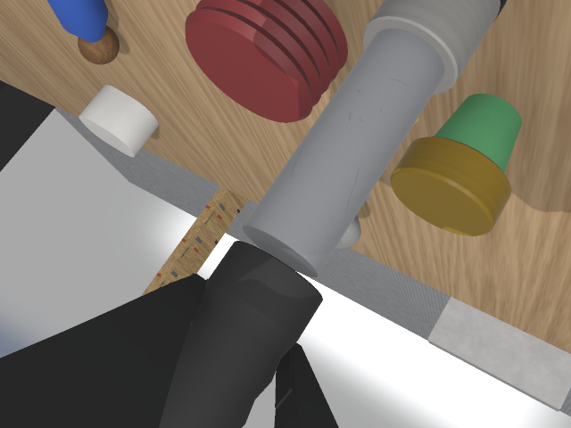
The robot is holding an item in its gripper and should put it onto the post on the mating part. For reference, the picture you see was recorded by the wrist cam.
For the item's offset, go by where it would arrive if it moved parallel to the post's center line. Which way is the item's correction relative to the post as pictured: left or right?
Left
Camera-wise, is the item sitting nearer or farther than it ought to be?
farther
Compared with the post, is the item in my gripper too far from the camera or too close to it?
It's too far from the camera.
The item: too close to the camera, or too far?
Too far
